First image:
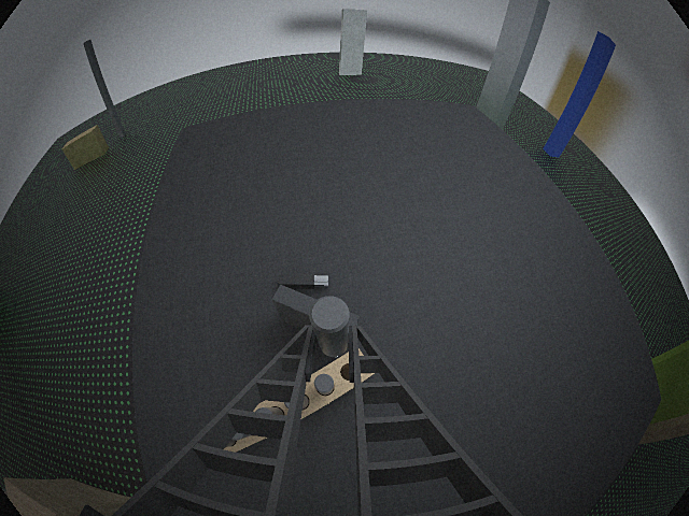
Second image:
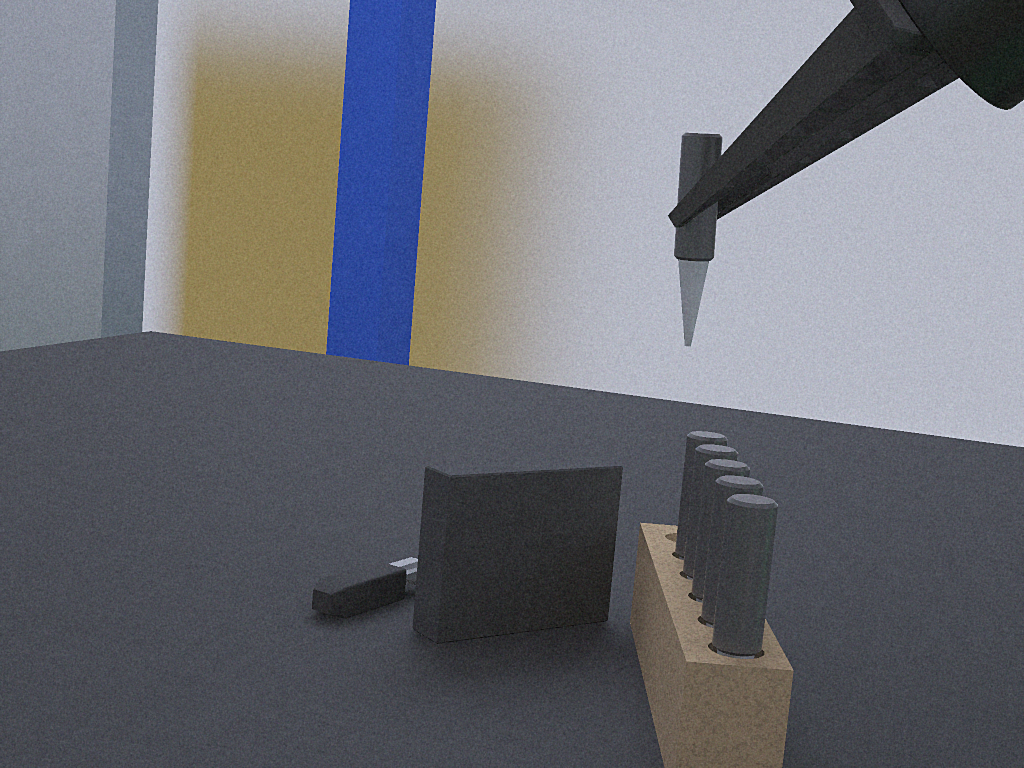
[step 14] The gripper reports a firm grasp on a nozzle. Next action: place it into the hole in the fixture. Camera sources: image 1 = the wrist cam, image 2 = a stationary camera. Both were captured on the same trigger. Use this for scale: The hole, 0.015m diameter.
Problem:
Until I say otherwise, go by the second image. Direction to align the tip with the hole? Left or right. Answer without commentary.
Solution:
Right
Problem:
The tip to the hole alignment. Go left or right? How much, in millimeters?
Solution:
6 mm right
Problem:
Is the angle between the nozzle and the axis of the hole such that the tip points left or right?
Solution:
Right
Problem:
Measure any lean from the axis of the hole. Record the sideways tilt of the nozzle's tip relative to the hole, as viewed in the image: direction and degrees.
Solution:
Right, 1.9°
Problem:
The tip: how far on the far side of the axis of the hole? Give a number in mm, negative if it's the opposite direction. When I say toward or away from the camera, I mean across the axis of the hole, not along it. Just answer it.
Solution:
-11
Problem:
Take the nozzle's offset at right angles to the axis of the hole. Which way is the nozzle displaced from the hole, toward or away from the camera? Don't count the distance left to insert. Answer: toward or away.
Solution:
toward
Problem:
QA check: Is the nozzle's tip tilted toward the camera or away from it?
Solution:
The tip is tilted 2.3° away from the camera.
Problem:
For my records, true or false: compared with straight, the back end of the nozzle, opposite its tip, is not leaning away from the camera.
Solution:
True
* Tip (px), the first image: (335, 355)
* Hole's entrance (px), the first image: (349, 371)
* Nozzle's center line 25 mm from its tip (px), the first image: (334, 345)
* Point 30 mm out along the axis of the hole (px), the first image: (352, 366)
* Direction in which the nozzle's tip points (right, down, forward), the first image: [0.00, 0.55, 0.84]
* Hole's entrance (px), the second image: (686, 538)
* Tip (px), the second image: (687, 346)
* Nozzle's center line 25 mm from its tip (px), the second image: (692, 270)
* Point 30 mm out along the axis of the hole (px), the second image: (695, 453)
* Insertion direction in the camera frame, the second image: [-0.08, 0.99, 0.14]
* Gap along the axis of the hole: 68 mm
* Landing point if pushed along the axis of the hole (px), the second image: (667, 544)
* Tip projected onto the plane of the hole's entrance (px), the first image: (334, 370)
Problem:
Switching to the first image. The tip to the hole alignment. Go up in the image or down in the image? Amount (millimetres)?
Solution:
1 mm down
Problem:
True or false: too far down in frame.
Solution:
False
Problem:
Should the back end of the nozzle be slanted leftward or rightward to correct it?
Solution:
It should be slanted rightward.
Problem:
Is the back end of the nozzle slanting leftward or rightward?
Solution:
It slants leftward.
